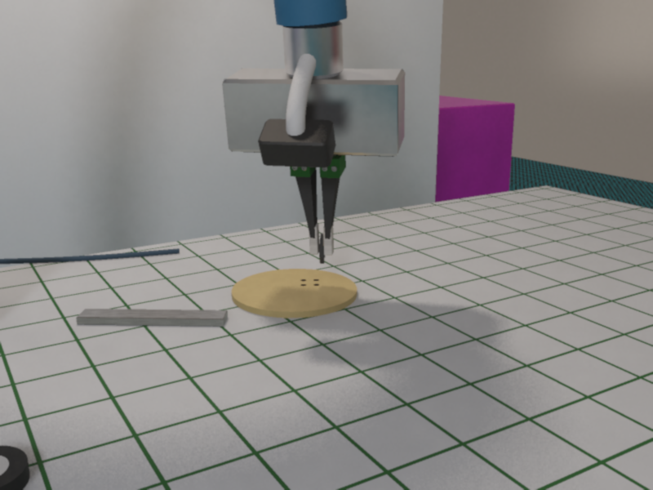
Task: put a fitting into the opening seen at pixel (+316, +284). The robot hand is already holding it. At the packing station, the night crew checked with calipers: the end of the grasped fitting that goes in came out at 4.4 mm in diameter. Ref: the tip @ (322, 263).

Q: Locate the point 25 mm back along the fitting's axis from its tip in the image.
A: (322, 236)

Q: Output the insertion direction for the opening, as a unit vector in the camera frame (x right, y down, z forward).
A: [0.00, 0.96, 0.28]

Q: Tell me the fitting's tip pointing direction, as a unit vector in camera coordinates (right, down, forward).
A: [-0.01, 0.96, 0.29]

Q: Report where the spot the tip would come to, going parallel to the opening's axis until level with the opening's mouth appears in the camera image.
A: (322, 285)

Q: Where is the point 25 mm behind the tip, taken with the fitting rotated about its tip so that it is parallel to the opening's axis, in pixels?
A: (321, 236)

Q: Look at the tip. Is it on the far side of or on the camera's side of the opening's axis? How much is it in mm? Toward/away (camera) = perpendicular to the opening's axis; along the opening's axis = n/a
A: Hard to tell from this view: probably between 12.0 mm to the camera's side and 0.0 mm. I'd look again from closer, or from another side.

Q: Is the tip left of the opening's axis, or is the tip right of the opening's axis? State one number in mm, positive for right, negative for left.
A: 5.2

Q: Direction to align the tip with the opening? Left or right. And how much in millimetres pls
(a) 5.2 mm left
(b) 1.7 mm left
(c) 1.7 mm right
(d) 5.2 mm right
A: a
